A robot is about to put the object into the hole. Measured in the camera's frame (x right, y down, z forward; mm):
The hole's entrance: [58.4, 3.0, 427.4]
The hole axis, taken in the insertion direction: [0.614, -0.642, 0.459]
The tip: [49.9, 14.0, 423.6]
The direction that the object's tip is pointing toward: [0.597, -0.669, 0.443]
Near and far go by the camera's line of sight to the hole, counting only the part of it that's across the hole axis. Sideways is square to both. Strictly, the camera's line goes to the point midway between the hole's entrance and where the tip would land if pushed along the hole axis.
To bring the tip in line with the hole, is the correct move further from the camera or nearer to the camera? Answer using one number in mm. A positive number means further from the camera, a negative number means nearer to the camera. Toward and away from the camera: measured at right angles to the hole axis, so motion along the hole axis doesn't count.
-3
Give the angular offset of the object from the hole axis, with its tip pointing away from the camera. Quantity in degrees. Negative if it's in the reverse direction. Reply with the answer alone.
-1
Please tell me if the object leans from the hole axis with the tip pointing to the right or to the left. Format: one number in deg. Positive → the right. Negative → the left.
-2
